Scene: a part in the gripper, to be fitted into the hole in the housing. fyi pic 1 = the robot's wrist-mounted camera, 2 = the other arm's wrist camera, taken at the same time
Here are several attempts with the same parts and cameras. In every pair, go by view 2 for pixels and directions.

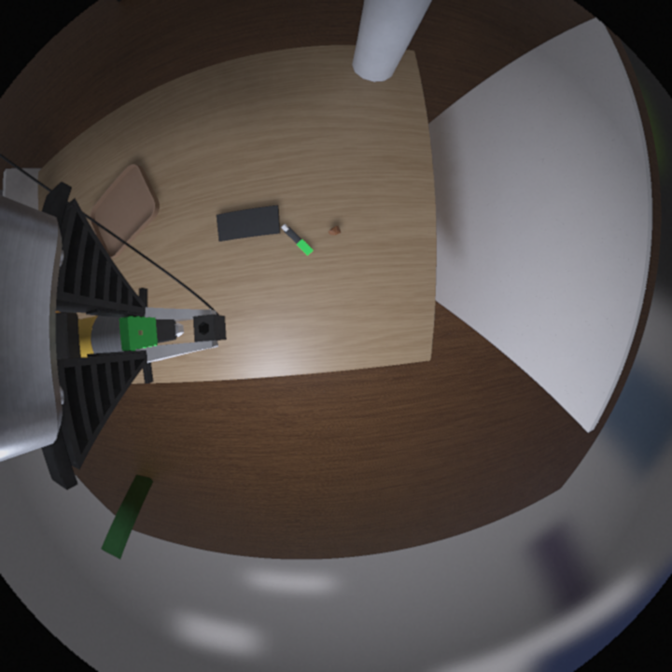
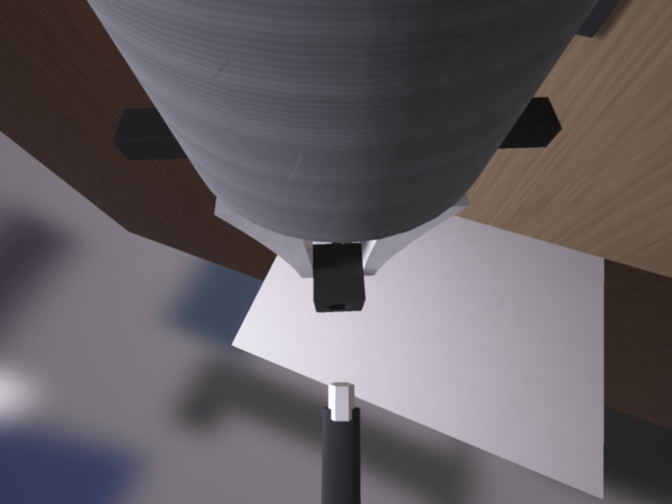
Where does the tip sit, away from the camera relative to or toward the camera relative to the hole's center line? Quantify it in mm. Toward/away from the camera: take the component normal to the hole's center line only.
toward, 5.3 mm
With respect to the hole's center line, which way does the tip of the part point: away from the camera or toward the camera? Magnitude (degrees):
toward, 10°

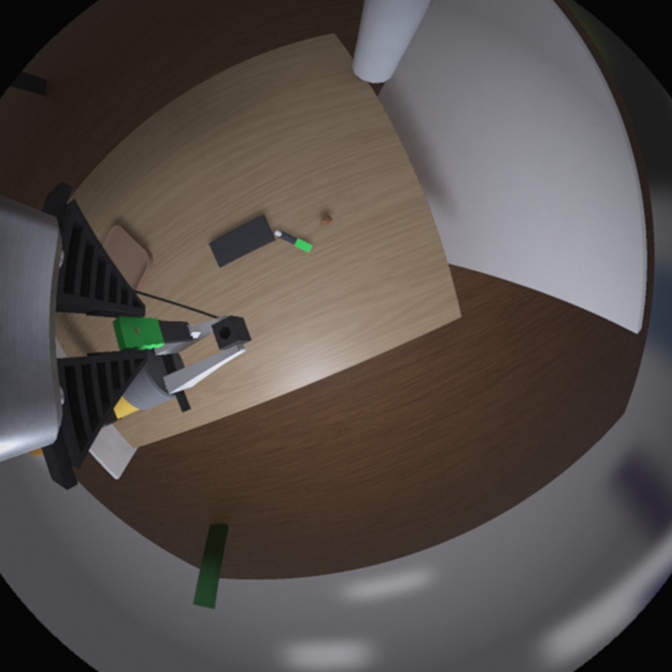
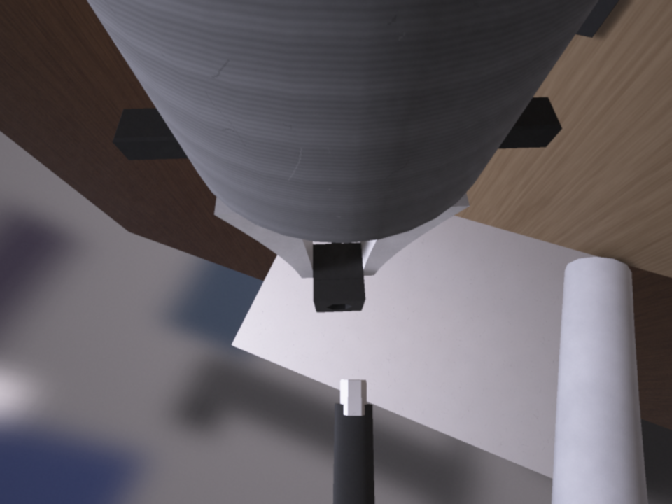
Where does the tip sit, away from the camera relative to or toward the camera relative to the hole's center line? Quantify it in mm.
toward, 6.8 mm
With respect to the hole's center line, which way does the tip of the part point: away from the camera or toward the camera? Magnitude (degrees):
toward, 2°

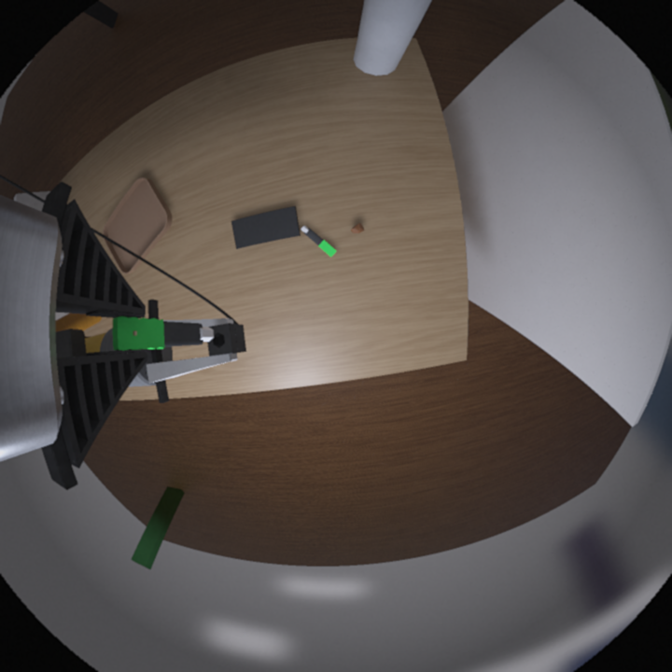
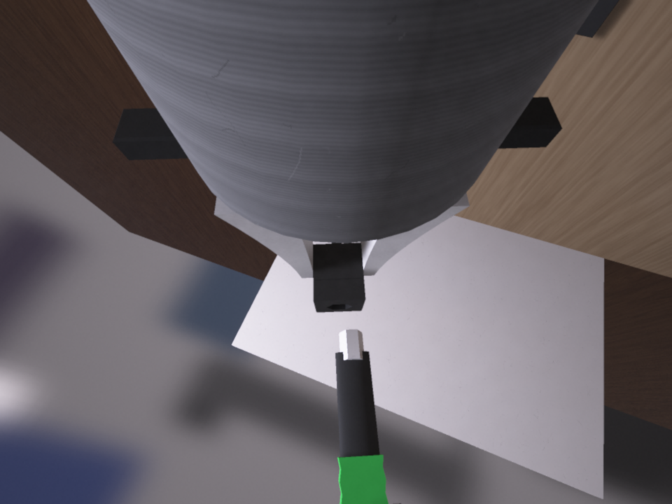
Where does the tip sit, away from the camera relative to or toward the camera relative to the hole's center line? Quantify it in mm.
toward, 0.8 mm
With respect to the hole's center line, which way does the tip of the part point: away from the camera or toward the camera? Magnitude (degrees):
away, 8°

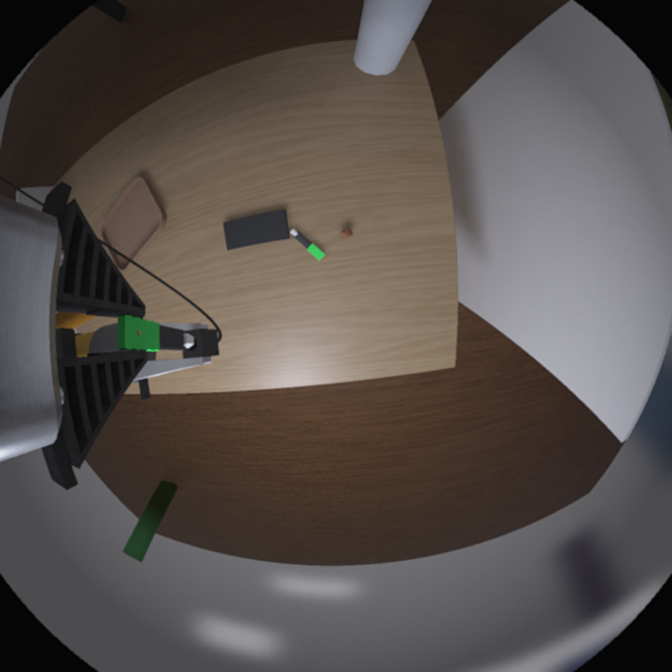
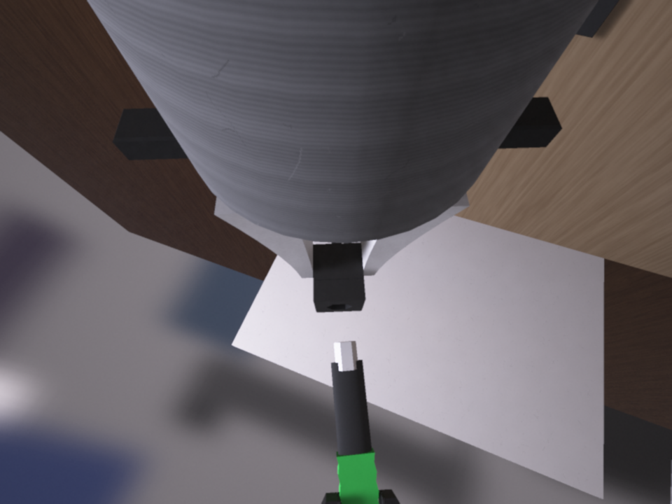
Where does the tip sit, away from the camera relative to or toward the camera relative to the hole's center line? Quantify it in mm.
away, 6.7 mm
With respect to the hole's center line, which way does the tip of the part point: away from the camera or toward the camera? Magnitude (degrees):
toward, 9°

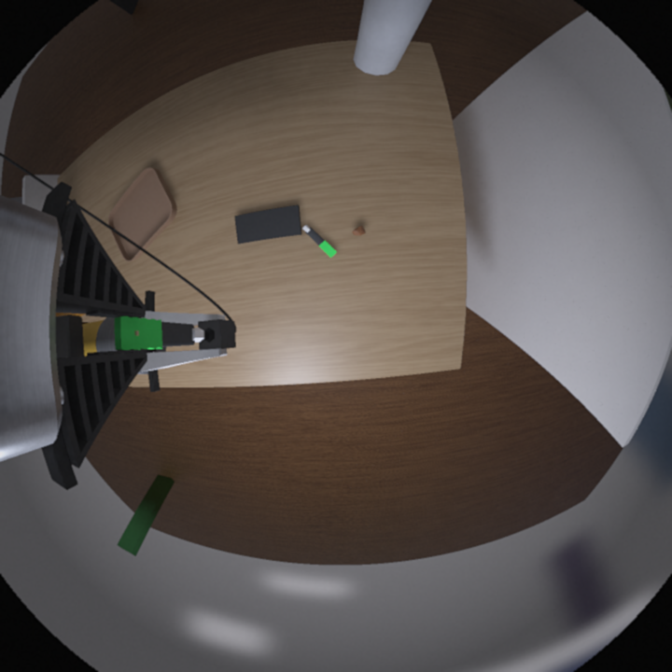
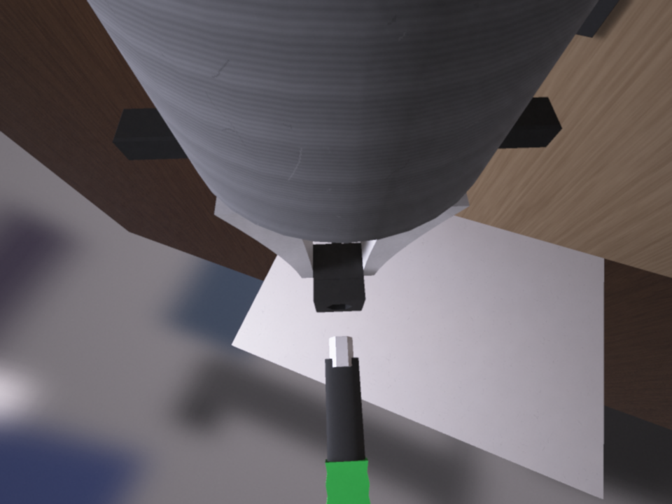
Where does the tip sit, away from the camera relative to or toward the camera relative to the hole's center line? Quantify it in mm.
toward, 0.2 mm
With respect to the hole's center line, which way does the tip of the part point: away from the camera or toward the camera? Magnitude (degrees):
0°
